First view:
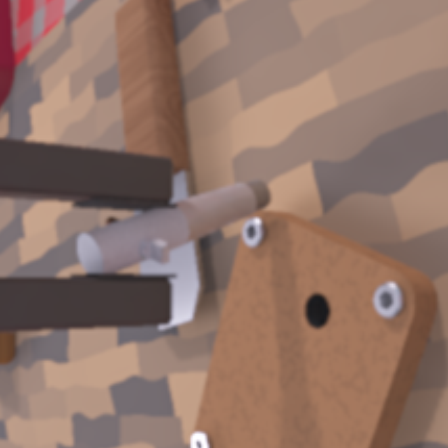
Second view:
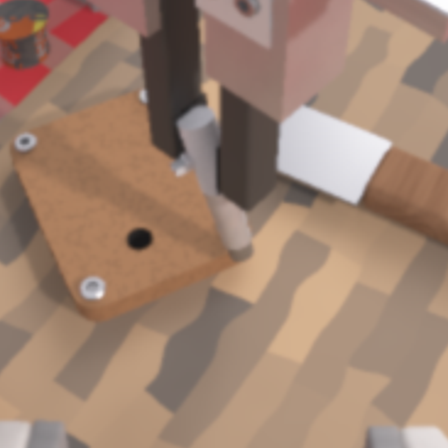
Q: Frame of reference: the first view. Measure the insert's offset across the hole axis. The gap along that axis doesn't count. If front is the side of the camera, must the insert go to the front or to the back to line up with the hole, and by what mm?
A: To the front, 14.8 mm.
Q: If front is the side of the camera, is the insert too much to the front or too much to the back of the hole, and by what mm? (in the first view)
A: Too much to the back, 14.8 mm.
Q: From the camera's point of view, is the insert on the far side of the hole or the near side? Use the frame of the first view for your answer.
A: The far side
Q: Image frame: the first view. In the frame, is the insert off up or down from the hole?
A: up
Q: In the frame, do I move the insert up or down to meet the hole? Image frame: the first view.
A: down
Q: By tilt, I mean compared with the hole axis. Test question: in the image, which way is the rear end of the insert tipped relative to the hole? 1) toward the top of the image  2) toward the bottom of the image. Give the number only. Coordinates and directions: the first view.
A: 2
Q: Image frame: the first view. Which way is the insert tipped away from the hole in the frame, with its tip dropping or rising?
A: rising
